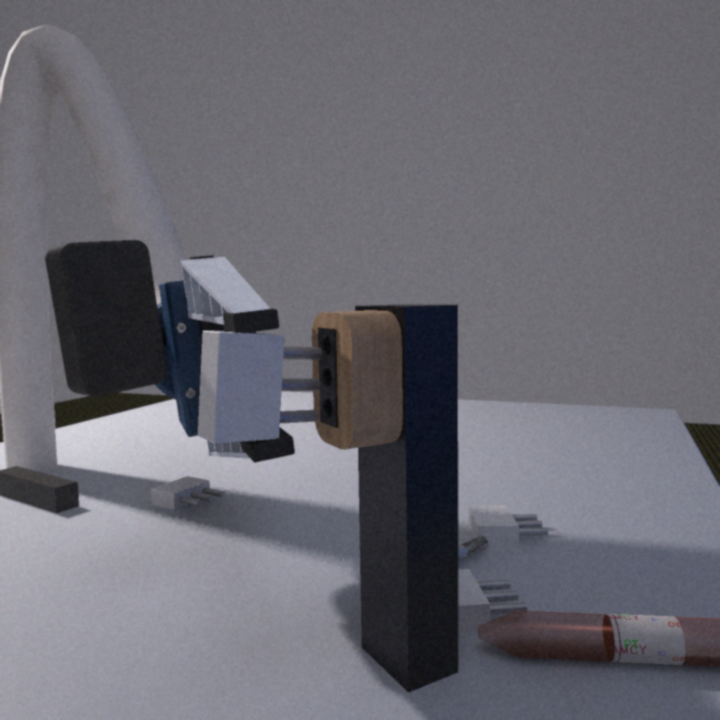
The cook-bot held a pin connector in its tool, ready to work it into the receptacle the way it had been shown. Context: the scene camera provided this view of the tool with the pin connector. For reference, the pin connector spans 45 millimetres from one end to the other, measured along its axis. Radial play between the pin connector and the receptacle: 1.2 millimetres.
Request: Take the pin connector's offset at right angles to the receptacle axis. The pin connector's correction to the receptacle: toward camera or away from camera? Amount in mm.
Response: Toward camera, 1.3 mm.
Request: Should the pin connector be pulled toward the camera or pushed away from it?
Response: pulled
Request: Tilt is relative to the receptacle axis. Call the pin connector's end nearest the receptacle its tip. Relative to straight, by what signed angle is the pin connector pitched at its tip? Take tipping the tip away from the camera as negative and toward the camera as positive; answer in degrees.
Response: -9°
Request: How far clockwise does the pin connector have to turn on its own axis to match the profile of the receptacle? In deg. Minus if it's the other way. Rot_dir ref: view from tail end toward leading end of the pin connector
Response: 0
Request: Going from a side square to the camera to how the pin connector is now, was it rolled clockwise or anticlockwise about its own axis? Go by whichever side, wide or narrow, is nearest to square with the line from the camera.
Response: Clockwise
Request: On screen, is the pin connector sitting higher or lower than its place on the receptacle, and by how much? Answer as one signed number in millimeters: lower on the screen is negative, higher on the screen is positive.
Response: -2.6 mm
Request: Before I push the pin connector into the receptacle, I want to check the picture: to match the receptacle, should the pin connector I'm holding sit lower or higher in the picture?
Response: higher
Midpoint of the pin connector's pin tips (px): (316, 384)
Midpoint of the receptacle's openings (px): (326, 377)
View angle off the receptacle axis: 63 degrees
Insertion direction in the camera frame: [0.87, -0.07, 0.50]
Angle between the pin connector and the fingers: 106 degrees
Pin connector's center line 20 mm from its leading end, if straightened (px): (267, 389)
